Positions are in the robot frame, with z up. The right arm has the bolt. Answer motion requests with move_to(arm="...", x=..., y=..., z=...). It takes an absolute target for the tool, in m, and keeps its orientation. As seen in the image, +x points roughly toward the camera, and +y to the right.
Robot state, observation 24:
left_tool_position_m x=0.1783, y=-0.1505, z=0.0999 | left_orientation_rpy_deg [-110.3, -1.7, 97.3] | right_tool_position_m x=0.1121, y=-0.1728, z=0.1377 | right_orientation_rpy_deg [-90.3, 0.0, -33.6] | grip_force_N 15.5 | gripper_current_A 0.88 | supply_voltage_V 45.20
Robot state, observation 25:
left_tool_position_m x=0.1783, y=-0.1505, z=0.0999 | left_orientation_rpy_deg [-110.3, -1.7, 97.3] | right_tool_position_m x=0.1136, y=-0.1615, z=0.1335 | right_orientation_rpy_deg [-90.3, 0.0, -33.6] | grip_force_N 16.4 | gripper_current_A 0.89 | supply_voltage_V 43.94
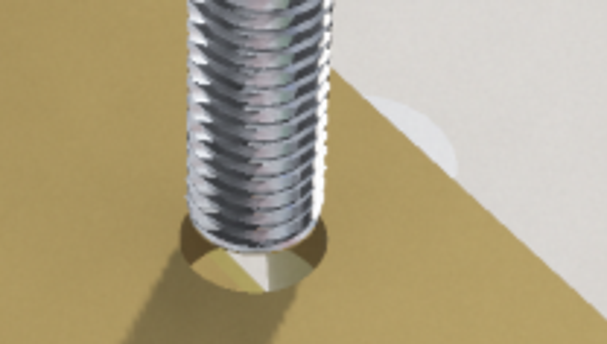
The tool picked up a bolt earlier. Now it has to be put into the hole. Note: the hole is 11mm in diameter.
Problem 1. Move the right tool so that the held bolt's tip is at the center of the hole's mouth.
move_to(arm="right", x=0.1136, y=-0.1615, z=0.1307)

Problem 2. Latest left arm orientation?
[-110.3, -1.7, 97.3]
